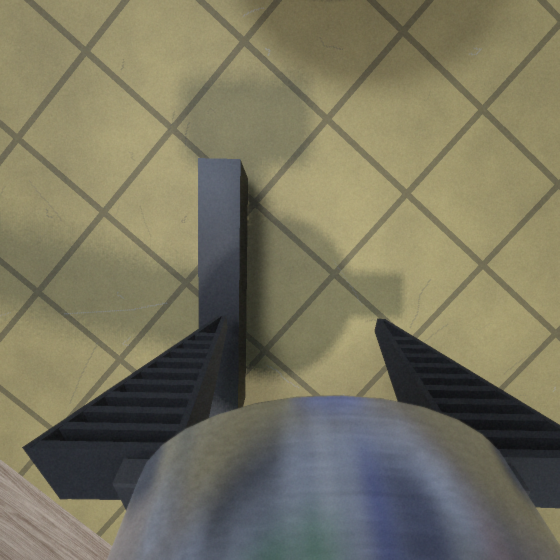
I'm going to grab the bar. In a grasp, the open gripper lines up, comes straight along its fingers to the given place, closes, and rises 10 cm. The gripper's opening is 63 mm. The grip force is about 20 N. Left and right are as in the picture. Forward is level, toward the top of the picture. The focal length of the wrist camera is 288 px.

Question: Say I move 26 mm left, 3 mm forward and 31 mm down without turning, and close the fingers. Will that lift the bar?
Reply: Yes.

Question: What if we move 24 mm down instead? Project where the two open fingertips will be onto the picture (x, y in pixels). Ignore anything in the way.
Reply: (235, 311) and (359, 314)

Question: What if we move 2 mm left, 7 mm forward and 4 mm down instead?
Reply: (224, 302) and (369, 305)

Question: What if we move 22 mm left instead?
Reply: (175, 321) and (324, 324)

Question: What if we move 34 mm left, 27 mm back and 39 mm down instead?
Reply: (180, 351) and (291, 354)

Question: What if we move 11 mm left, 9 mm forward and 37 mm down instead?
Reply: (218, 290) and (333, 292)

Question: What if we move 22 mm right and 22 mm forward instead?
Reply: (279, 269) and (430, 272)
